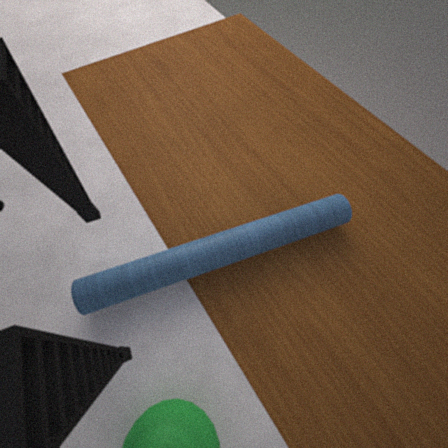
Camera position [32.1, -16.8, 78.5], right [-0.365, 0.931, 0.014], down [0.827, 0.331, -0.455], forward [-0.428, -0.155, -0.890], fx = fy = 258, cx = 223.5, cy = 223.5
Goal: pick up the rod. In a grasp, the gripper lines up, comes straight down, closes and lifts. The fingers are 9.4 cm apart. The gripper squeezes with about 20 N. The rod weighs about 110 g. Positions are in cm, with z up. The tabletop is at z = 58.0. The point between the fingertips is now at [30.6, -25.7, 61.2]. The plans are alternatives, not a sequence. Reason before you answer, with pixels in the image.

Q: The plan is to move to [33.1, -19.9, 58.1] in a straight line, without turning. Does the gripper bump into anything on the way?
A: Path of the gripper's tip: [106, 278] to [174, 351]
Height above the table: 3.2 cm to 0.1 cm
After 4.0 cm, a finger hits the dome at [161, 412].
Answer: Yes

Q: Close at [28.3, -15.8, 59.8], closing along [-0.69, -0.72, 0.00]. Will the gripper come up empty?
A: Open fingertips: [225, 247] and [288, 373]
Their height above the table: 1.8 cm
Way in: a finger hits the rod at [231, 239].
Answer: Yes.

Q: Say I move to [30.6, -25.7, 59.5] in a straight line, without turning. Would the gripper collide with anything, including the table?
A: Path of the gripper's tip: [106, 278] to [115, 284]
Height above the table: 3.2 cm to 1.5 cm
Nothing is in the way.
Answer: No
